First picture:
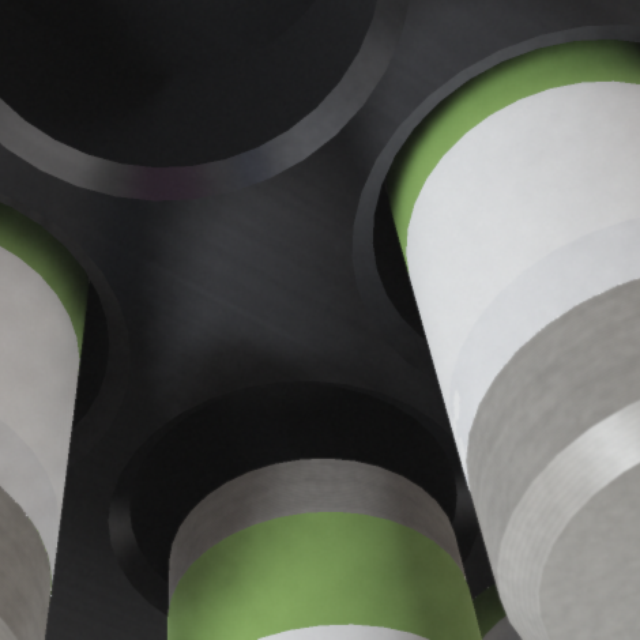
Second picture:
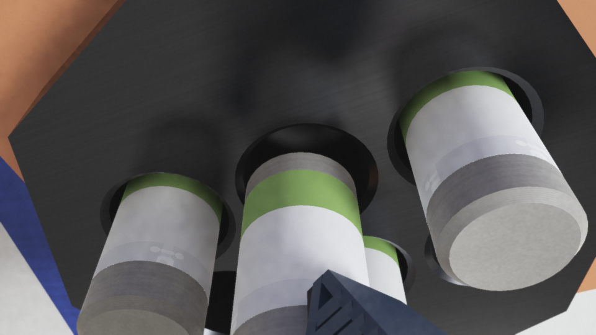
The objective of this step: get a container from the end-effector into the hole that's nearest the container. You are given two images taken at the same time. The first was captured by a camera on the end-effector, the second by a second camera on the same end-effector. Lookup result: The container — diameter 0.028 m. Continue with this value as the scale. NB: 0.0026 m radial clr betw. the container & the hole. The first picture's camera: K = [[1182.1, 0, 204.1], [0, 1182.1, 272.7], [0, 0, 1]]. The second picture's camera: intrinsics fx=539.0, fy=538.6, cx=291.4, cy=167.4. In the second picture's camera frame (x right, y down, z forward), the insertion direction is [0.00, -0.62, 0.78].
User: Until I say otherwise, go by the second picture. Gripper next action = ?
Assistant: It's lined up and straight, so push it straight in.
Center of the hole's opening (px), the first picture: (294,525)
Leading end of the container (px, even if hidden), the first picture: (311,549)
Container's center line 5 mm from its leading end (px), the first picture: (315,589)
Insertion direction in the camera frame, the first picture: [-0.01, -0.56, 0.83]
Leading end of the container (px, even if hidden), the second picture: (300,191)
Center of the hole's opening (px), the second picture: (306,182)
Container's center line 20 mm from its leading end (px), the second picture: (301,248)
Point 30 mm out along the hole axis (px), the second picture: (309,272)
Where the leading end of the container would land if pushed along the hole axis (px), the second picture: (300,185)
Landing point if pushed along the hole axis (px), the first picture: (309,531)
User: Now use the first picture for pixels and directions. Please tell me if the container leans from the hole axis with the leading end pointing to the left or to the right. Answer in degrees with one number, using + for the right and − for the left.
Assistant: 0
